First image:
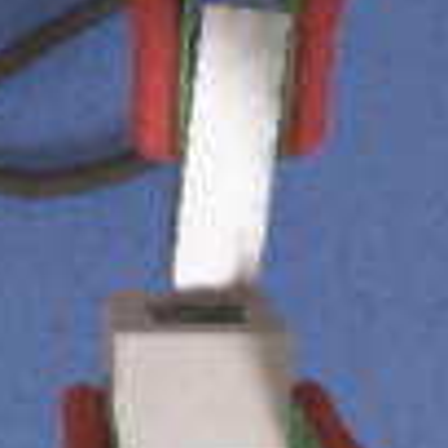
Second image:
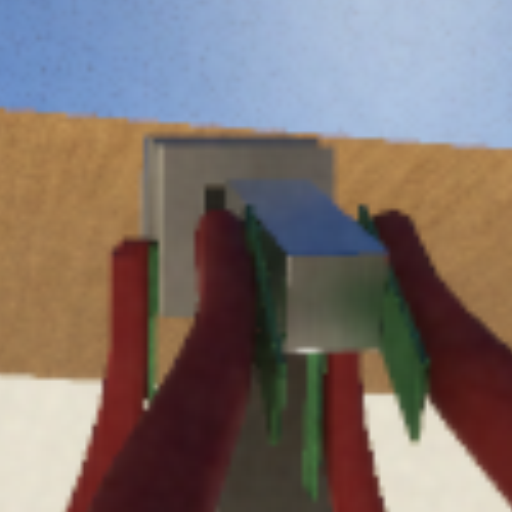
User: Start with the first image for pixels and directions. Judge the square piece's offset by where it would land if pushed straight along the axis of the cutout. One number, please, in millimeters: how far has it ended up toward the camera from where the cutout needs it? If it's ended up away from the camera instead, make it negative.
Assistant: -2 mm

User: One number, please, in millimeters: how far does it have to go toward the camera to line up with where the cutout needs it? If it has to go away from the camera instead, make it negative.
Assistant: +2 mm

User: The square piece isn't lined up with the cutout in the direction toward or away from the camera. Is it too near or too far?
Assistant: Too far

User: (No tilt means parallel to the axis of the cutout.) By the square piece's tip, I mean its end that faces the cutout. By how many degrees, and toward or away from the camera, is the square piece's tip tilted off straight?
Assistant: 8.9 degrees, away from the camera.

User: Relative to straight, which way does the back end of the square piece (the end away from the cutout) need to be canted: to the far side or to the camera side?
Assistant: Far side

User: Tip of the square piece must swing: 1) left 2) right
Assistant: 2

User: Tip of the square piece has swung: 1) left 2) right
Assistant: 1

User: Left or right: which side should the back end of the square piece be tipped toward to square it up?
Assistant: Left

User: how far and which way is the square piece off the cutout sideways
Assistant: 2 mm right
